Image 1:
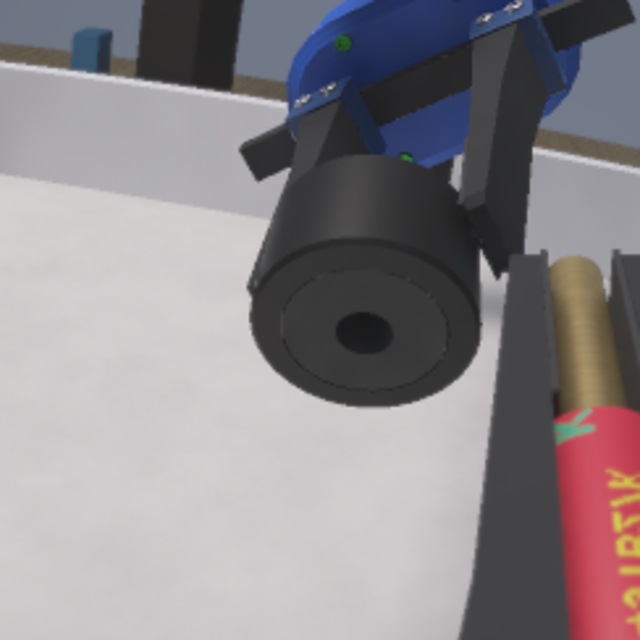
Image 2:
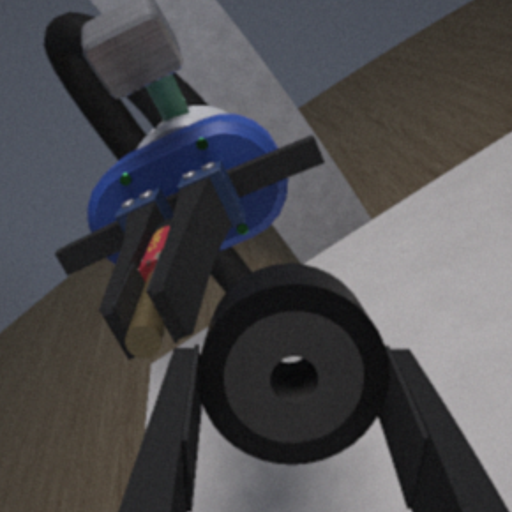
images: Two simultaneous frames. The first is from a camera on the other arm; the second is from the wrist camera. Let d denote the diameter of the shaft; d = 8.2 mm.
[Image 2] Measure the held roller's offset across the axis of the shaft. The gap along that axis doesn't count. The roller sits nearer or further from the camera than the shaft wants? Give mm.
Nearer, 4.7 mm.

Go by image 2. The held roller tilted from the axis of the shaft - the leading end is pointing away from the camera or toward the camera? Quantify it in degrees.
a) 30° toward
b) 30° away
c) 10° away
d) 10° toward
c

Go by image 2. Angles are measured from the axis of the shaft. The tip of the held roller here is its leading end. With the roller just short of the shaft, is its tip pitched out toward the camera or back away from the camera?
Back away from the camera

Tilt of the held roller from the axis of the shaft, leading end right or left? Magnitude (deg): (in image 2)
Right, 3°
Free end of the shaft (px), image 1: [573, 281]
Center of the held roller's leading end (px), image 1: [364, 333]
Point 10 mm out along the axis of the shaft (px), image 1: [568, 247]
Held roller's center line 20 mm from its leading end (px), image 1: [373, 250]
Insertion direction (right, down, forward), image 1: [0.00, 0.51, -0.86]
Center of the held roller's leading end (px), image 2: [289, 343]
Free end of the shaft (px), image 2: [143, 342]
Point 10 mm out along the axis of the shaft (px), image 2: [136, 364]
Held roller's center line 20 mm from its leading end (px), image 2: [293, 375]
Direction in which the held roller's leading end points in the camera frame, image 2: [0.08, -0.34, 0.94]
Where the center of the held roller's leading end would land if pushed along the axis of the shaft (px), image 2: [287, 334]
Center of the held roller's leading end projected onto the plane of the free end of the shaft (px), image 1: [360, 348]

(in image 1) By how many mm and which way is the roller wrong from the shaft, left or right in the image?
29.2 mm left
